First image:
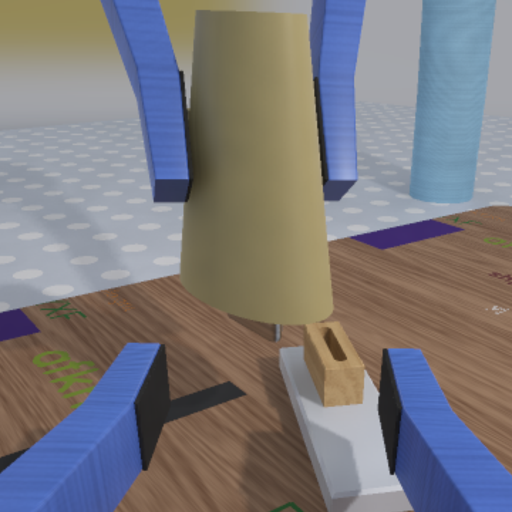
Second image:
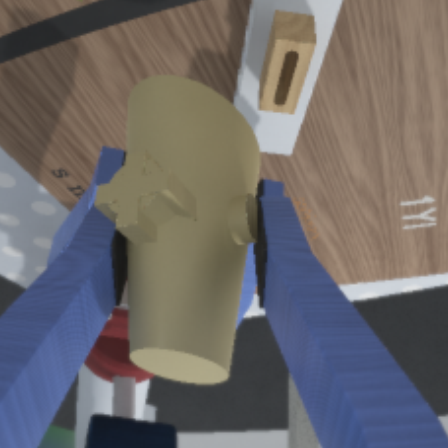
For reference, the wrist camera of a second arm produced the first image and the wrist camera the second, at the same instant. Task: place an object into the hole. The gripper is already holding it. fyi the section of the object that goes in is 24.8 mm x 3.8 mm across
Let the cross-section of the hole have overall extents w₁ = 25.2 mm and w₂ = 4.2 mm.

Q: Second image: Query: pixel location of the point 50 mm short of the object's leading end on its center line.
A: (188, 254)
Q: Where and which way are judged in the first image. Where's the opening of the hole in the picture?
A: (332, 343)
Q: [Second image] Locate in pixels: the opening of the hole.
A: (285, 79)
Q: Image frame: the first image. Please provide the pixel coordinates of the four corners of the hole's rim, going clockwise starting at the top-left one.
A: (318, 327), (330, 326), (348, 360), (334, 361)
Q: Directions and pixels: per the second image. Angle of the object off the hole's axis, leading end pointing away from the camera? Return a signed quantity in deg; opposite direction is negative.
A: 0
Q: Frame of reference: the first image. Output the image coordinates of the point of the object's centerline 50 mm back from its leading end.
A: (251, 149)
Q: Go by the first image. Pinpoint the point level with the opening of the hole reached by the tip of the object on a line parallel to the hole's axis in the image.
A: (254, 358)
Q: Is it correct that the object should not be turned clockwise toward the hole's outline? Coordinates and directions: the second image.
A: No
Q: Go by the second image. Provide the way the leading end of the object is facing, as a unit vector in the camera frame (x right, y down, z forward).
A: [0.03, -0.88, 0.48]
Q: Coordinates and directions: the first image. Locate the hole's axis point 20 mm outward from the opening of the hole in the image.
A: (334, 283)
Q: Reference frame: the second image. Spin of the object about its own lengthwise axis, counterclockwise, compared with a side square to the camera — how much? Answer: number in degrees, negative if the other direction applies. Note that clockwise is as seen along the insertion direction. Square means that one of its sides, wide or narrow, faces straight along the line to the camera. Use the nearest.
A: 28
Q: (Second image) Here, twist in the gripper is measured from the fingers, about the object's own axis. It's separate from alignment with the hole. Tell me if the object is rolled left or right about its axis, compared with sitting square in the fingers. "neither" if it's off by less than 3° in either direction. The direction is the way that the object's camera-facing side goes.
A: left
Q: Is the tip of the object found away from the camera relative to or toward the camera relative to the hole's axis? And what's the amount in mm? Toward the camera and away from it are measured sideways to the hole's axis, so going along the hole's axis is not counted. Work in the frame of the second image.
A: away, 4 mm
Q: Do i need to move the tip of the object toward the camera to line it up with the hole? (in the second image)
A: yes
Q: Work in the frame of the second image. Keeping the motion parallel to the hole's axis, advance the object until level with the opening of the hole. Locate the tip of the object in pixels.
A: (202, 83)
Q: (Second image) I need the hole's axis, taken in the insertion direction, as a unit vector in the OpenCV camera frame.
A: [0.05, -0.87, 0.48]
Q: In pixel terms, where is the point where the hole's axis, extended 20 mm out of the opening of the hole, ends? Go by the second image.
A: (286, 128)
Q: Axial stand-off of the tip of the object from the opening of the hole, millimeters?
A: 10 mm
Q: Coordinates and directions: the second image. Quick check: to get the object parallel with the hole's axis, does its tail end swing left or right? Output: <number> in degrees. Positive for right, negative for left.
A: -1
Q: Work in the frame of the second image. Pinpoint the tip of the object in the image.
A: (199, 107)
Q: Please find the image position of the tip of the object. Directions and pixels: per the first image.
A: (253, 327)
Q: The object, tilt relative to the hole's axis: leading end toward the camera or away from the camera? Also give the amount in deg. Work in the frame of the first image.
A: 0°
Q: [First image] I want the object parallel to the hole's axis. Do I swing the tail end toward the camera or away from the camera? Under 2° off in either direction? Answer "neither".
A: neither
